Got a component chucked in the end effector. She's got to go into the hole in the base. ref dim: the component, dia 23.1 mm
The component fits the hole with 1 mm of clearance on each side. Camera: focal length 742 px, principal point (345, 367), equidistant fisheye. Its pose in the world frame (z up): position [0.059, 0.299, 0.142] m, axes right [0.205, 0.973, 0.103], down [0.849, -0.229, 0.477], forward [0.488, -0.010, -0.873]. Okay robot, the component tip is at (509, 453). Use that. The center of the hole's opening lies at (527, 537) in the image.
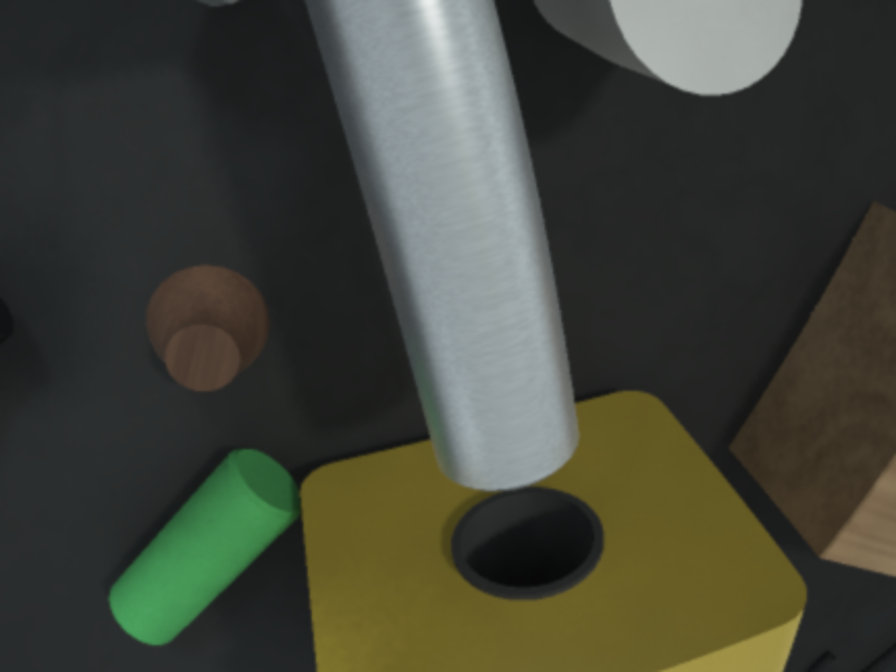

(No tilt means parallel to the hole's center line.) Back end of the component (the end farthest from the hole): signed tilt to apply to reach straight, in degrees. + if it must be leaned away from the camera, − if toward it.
-2°
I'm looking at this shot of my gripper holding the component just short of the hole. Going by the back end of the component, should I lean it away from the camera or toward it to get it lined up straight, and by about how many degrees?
Toward the camera, 2°
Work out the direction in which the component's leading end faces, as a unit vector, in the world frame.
[1.00, 0.07, 0.06]
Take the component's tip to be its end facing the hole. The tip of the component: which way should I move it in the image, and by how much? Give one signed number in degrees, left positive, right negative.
5°
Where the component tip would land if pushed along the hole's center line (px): (518, 557)
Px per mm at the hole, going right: 5.4
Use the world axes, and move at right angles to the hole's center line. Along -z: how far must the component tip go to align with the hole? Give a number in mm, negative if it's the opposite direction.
5
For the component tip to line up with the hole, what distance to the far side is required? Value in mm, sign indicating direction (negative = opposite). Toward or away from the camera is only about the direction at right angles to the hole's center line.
5
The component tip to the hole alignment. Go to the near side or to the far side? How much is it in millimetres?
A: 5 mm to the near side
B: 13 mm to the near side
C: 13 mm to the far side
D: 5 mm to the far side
D
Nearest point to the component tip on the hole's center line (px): (518, 433)
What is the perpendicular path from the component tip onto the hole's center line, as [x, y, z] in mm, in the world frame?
[0.0, 3.0, -4.5]
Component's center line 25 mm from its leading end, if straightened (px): (493, 314)
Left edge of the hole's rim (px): (460, 543)
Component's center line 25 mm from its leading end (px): (479, 313)
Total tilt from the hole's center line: 5 degrees
